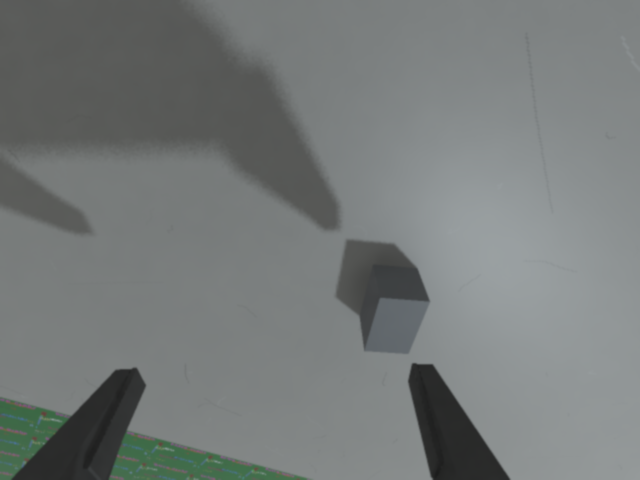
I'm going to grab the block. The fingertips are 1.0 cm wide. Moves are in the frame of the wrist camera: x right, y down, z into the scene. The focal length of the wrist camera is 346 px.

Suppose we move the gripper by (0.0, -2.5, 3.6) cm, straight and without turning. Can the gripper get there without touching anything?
No.

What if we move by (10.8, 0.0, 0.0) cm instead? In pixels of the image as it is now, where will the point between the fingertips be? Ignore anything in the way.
(591, 374)
